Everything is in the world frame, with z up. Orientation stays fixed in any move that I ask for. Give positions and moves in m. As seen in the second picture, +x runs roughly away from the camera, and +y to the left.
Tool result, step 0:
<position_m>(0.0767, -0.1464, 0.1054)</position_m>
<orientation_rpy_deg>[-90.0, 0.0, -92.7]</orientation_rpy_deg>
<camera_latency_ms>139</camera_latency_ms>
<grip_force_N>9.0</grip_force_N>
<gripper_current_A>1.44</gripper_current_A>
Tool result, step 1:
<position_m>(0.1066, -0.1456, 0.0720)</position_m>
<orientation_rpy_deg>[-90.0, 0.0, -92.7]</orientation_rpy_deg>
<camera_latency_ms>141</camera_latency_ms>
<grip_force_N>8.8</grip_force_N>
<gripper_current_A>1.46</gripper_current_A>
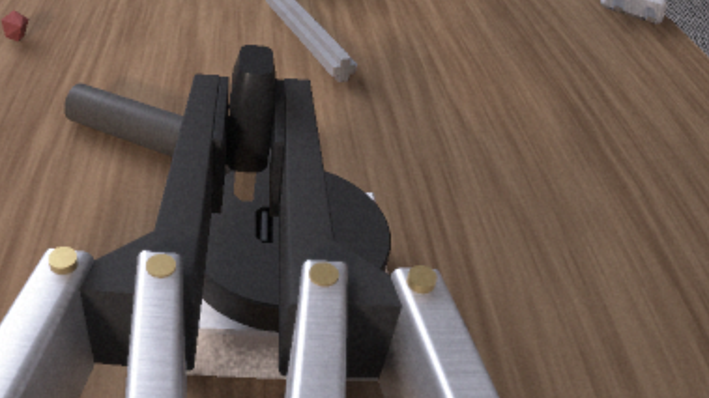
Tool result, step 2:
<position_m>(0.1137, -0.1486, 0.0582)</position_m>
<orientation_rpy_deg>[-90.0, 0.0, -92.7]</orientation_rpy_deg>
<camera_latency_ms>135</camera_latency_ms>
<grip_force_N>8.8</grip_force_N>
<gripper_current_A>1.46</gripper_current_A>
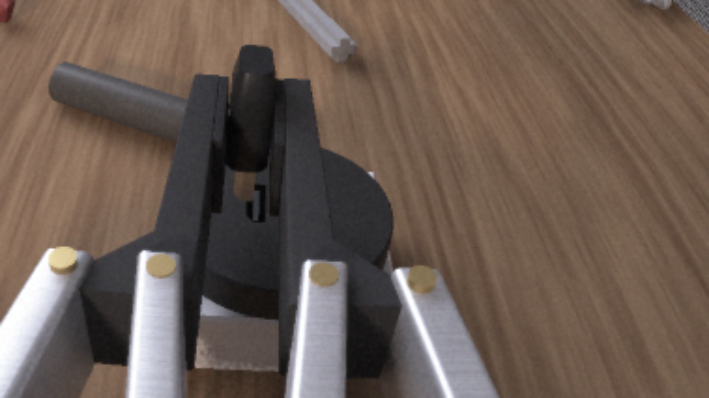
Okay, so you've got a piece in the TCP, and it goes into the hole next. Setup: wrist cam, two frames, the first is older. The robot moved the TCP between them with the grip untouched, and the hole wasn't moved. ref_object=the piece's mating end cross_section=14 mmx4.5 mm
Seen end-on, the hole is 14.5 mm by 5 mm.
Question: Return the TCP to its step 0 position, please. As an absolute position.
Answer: (0.0767, -0.1464, 0.1054)
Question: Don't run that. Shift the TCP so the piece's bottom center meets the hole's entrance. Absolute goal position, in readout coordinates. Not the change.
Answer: (0.1194, -0.1522, 0.0467)
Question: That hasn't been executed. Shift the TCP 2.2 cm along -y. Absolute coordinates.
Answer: (0.1137, -0.1706, 0.0582)
